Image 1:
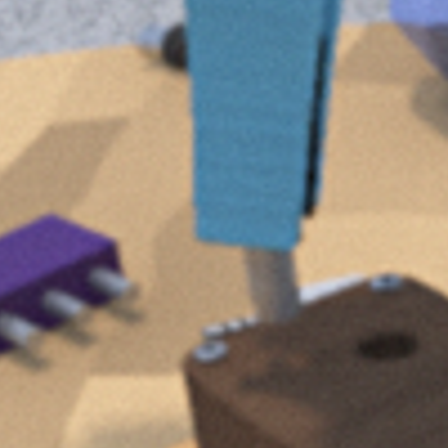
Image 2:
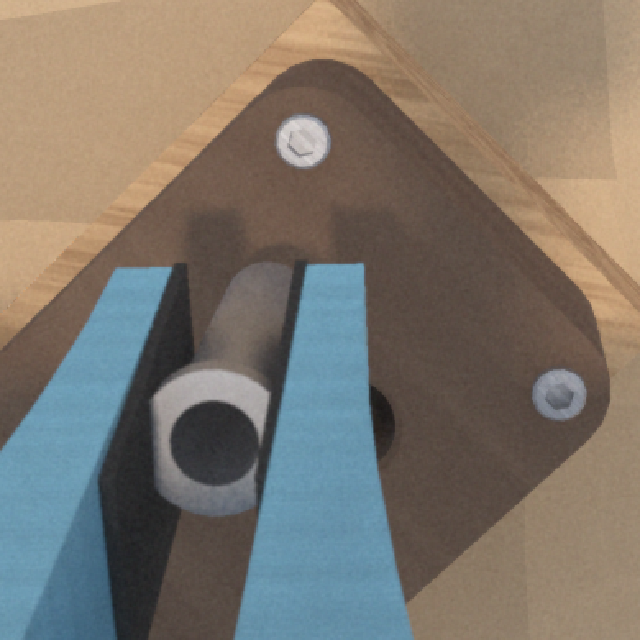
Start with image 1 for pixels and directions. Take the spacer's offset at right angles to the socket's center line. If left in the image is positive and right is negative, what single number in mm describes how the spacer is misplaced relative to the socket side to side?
+16.0 mm
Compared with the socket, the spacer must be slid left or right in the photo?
Right
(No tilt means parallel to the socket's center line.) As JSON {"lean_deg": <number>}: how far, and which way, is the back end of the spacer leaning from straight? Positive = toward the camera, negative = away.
{"lean_deg": -2}
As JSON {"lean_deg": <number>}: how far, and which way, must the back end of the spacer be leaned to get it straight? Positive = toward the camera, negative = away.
{"lean_deg": 2}
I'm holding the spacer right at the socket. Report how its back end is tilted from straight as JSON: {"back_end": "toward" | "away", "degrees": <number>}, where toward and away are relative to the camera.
{"back_end": "away", "degrees": 2}
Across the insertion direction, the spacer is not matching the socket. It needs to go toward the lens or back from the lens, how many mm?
Back from the lens, 1.4 mm.
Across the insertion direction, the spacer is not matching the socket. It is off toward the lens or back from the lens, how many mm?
Toward the lens, 1.4 mm.
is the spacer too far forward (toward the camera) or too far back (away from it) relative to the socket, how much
too far forward, 1.4 mm
